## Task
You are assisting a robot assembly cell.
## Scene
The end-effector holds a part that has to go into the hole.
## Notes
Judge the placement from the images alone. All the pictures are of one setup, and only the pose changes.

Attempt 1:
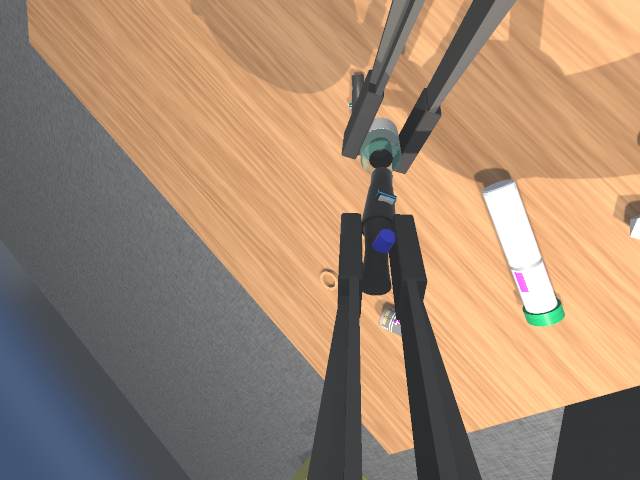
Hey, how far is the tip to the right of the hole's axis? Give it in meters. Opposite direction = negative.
0.000

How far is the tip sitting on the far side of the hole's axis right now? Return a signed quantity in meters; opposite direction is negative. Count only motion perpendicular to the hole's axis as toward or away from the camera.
0.002
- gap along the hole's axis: 0.012 m

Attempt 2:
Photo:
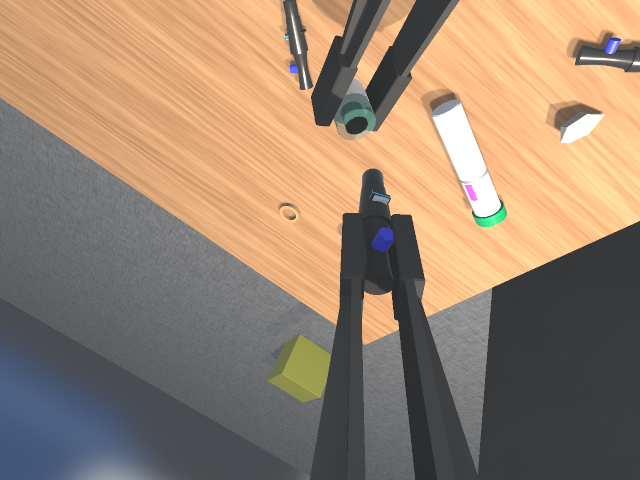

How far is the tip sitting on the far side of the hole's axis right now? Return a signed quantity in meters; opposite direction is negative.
0.005
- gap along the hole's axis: 0.030 m

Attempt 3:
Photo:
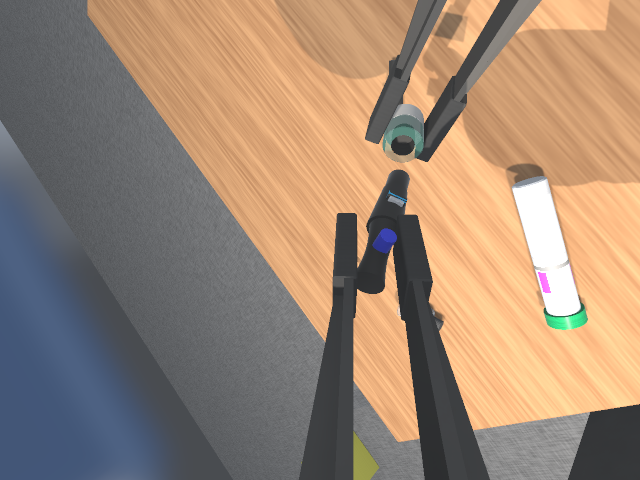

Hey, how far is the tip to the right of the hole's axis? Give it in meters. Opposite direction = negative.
-0.001

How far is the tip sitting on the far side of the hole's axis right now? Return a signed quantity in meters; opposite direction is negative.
0.005
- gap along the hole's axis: 0.020 m

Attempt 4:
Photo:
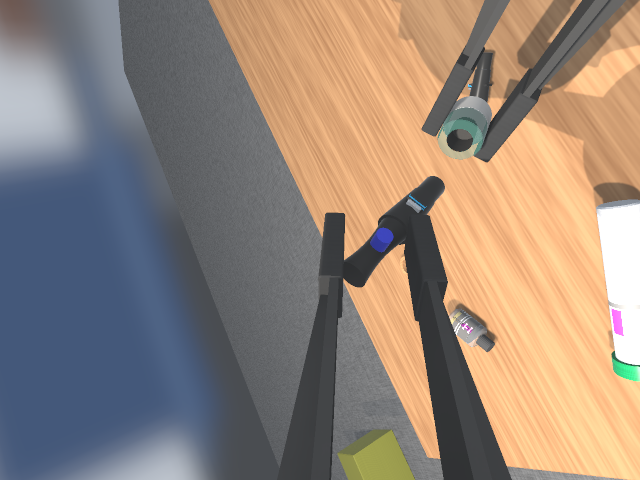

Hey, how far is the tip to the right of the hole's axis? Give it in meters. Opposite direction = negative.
-0.002

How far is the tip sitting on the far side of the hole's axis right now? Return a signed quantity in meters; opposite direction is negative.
0.014
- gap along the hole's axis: 0.018 m

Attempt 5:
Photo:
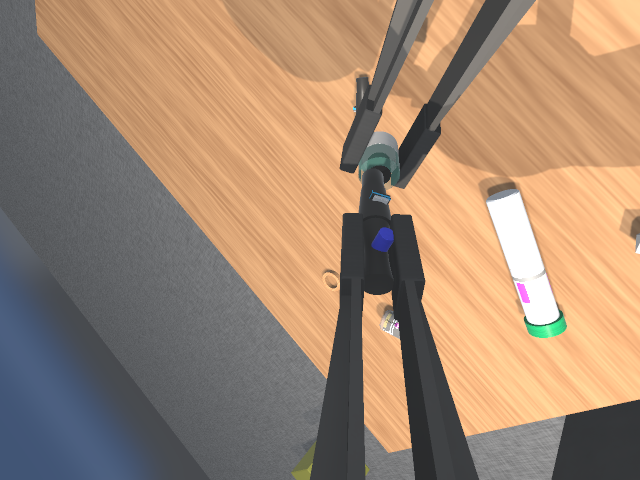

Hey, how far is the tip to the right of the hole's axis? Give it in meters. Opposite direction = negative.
-0.003

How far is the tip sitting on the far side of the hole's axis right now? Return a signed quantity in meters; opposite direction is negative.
-0.002
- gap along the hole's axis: 0.003 m

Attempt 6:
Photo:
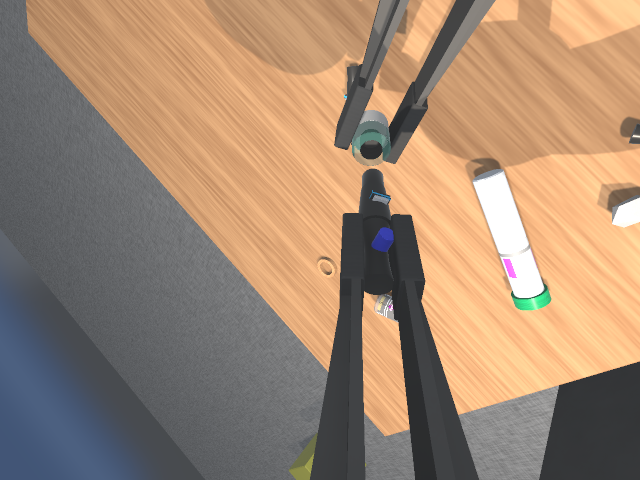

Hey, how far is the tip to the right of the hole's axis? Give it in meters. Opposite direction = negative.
0.000

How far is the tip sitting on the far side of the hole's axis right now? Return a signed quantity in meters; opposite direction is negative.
0.000
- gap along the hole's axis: 0.023 m

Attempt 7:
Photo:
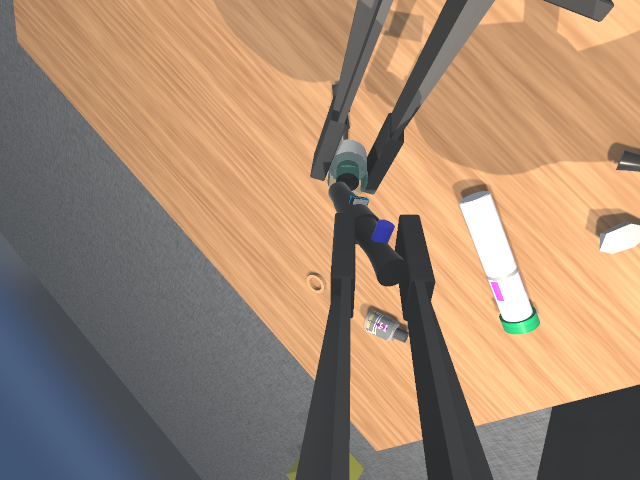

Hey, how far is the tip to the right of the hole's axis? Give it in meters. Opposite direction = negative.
-0.004

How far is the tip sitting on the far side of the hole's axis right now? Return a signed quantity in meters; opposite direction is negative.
-0.001
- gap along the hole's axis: 0.008 m

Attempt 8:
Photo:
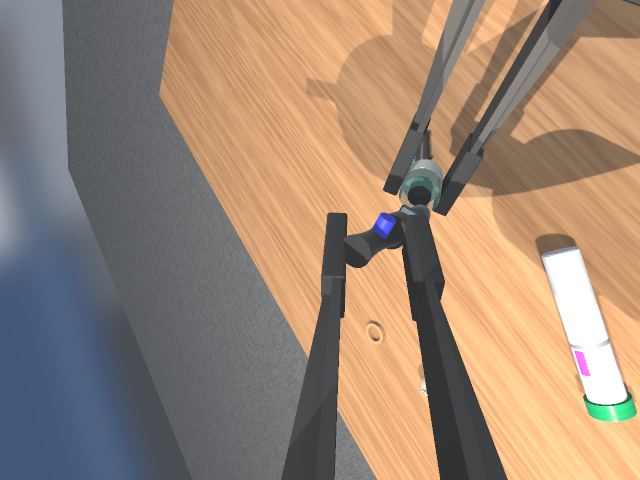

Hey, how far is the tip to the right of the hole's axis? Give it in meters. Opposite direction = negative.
0.003

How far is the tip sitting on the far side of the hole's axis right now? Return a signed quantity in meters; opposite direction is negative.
0.005
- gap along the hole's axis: 0.009 m
